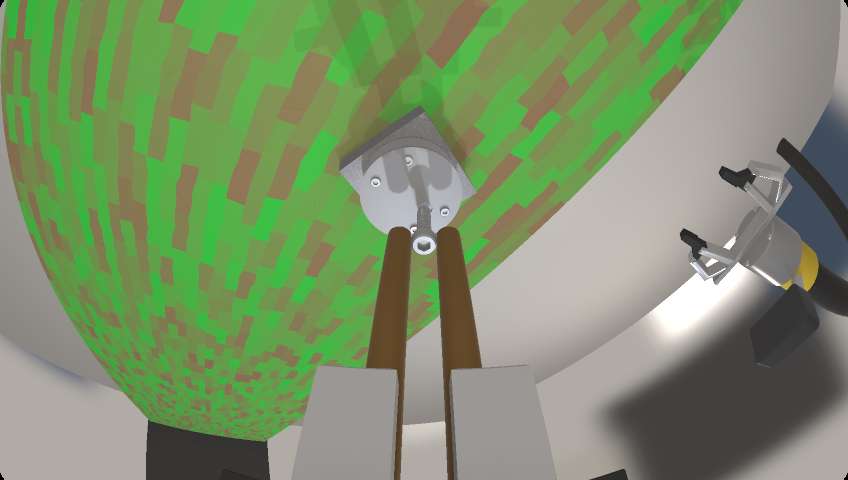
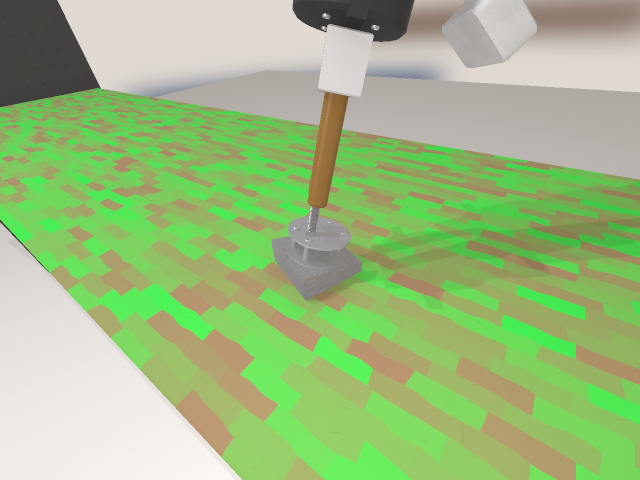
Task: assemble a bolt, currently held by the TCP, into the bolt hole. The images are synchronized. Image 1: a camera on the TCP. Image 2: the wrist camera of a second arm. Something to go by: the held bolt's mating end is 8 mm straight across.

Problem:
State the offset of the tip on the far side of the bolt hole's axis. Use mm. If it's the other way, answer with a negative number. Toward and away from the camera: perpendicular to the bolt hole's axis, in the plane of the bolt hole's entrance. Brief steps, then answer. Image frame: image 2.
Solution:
Image 2: tip at (311, 231), bolt hole at (310, 234)
Image 1: tip at (424, 211), bolt hole at (424, 208)
Let g be the gap along the axis, d the offset away from image 2's camera, and s the offset to the right in image 2
s ≈ 0.0 mm
In image 2 it looks 2.9 mm out along the axis: 0.86 g + 0.5 d = 2.9
In image 1 it looks -0.8 mm across the axis (right is positive): -0.98 d + 0.2 s = -0.8
Solving: g = 2.9 mm, d = 0.8 mm
Final answer: +0.8
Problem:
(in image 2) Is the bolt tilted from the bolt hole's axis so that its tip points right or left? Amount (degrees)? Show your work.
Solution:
Tip at (311, 231)
20 mm back along its center line: (314, 210)
If it were straight, that would be at (314, 211)
The difference has a component of 0.3 px right
At about 1.14 px/mm, that's 0.3 / 1.14 = 0.3 mm
Its back end leans asin(0.3 / 20) = 1° that way, so its tip points left
Final answer: 1° left
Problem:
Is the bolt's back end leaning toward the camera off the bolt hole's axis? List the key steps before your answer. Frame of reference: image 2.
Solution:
Tip at (311, 231)
20 mm back along its center line: (314, 210)
If it were straight, that would be at (314, 211)
The difference has a component of 0.8 px away from the camera
At about 0.49 px/mm, that's 0.8 / 0.49 = 1.6 mm
Its back end leans asin(1.6 / 20) = 5° that way, so its tip points toward the camera
Final answer: no
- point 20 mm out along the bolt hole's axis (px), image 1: (427, 226)
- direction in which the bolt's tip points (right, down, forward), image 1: [0.00, -0.55, 0.83]
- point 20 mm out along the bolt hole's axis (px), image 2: (313, 214)
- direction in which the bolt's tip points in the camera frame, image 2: [-0.18, 0.88, 0.45]
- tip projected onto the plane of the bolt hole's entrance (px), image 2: (310, 233)
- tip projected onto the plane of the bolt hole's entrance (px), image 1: (423, 208)
